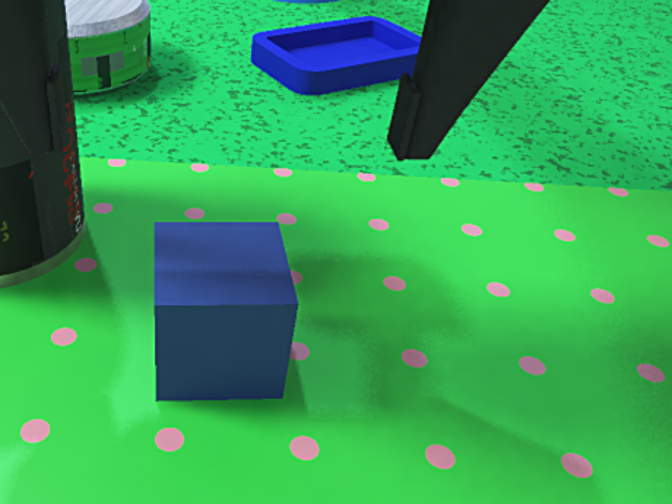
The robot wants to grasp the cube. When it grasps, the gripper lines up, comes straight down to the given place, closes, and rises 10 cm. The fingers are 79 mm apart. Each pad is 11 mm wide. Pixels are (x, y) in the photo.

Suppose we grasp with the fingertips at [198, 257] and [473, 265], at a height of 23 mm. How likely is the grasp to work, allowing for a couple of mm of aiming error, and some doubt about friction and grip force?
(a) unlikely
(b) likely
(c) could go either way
a
